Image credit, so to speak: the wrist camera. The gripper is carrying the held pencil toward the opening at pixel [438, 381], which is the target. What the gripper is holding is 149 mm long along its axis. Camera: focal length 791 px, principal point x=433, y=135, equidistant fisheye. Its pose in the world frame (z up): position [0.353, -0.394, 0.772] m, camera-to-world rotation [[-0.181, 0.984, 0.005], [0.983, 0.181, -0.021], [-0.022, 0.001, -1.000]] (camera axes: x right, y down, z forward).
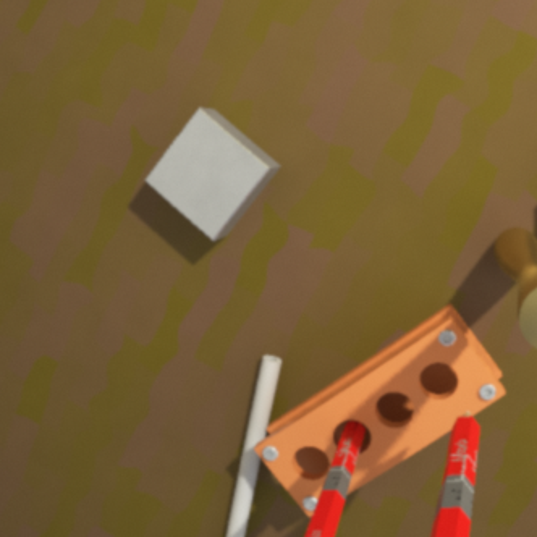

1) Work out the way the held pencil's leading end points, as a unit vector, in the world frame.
[-0.01, 0.07, -1.00]
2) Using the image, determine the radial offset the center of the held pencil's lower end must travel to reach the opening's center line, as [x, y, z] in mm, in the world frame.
[1.8, -11.3, 0.0]
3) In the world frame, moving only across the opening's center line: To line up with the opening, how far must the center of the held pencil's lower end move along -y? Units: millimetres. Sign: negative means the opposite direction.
11.3
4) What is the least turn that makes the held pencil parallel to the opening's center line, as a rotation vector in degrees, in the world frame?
[-4, -1, 0]
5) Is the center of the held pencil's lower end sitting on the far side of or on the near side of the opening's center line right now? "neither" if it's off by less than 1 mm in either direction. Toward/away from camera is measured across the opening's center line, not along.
neither
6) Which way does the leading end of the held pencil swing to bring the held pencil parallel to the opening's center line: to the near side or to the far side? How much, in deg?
0°
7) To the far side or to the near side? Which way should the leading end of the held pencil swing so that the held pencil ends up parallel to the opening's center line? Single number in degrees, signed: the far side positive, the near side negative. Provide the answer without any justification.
0
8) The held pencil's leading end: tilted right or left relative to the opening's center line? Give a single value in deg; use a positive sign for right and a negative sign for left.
4
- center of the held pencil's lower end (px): x=468, y=412
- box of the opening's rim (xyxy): [418, 362, 458, 399]
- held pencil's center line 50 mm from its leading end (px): x=460, y=467
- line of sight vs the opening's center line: 18°
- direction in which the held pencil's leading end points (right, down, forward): [0.09, 0.00, 1.00]
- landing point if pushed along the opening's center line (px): x=466, y=382
